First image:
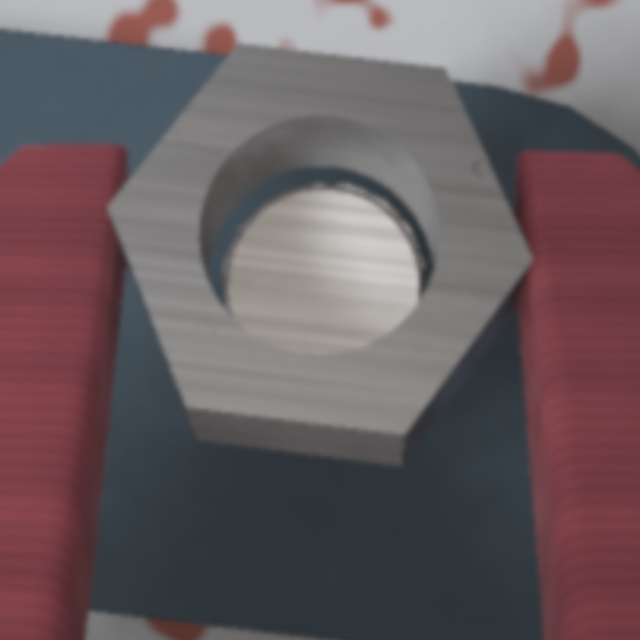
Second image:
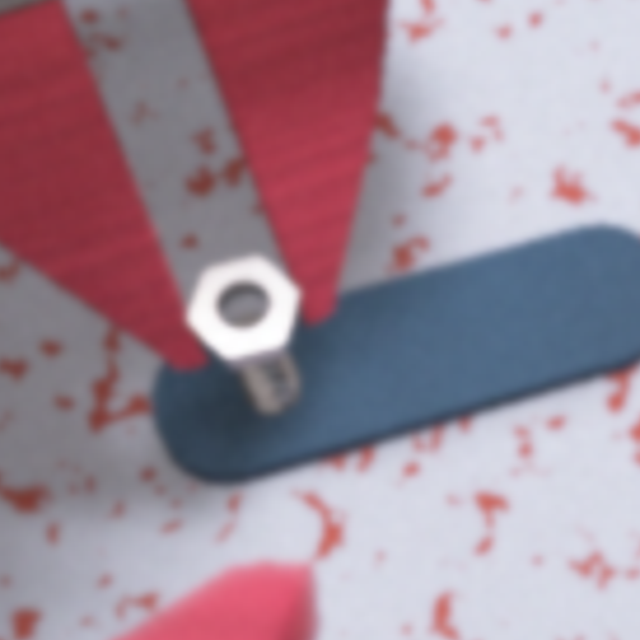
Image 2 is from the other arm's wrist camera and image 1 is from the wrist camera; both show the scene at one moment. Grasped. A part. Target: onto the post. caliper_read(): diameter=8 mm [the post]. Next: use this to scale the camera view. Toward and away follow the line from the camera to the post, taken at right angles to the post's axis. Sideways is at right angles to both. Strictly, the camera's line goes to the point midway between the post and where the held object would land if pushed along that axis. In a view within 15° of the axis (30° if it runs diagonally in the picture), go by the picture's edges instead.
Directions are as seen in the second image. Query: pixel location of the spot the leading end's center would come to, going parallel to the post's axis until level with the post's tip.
(253, 334)
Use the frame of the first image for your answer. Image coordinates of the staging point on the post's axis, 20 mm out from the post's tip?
(326, 231)
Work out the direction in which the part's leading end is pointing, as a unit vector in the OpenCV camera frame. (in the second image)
[-0.15, 0.38, 0.91]
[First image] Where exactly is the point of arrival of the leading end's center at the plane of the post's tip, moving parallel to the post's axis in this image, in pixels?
(321, 286)
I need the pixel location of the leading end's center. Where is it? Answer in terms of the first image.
(321, 276)
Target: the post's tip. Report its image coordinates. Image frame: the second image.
(252, 334)
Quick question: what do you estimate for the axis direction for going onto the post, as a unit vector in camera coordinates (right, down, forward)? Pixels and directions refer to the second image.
[-0.08, 0.48, 0.87]
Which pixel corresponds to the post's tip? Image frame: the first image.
(323, 285)
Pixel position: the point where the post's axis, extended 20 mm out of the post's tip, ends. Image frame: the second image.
(228, 270)
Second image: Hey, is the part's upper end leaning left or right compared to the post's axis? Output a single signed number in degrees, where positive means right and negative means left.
1.1
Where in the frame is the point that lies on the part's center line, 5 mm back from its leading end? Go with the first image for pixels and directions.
(319, 245)
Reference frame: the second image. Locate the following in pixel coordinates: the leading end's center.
(248, 322)
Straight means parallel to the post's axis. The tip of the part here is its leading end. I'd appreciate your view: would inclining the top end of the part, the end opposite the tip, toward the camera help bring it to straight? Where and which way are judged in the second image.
No
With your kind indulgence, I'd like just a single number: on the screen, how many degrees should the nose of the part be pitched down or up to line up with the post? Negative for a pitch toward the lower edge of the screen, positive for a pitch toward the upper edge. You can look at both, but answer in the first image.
+7.6°
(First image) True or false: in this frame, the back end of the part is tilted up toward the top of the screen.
True
